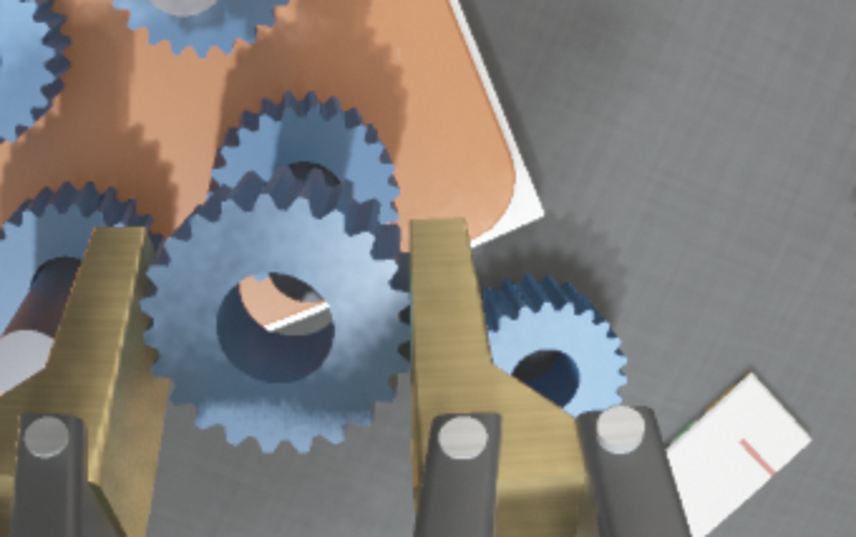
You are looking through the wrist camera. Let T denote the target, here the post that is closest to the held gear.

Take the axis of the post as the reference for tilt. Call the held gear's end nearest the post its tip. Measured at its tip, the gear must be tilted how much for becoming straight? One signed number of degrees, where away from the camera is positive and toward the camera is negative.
-2°
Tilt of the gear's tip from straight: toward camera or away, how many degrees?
Away, 2°
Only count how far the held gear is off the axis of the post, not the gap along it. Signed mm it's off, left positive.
2.5 mm
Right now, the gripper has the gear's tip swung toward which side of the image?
Right
